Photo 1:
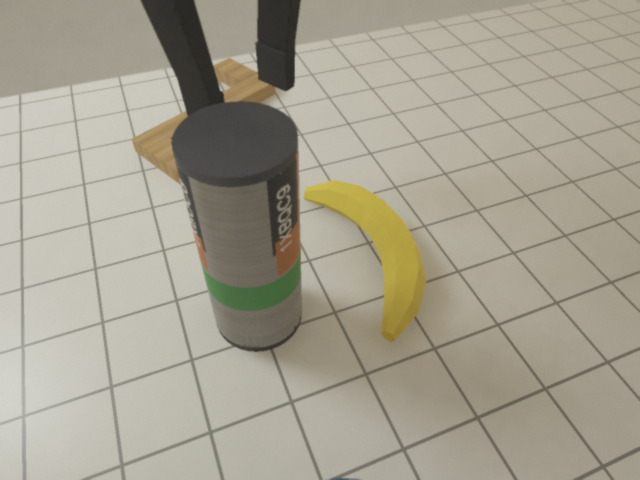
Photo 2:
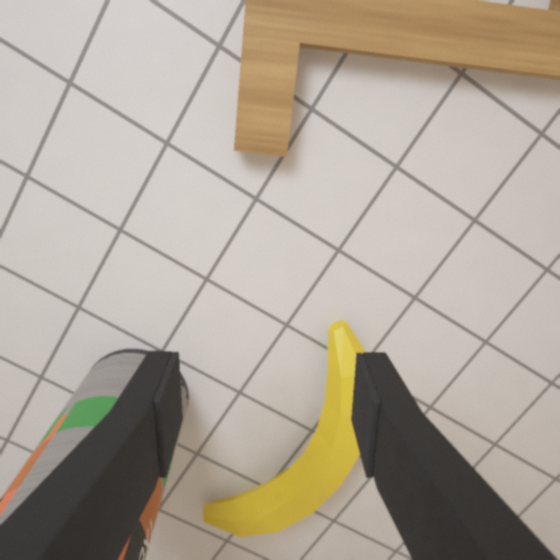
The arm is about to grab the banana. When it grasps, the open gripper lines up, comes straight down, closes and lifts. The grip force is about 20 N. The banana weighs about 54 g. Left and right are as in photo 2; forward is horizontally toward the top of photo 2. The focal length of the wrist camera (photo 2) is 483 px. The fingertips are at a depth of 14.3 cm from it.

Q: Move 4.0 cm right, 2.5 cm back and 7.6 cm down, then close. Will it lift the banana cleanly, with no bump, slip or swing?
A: No
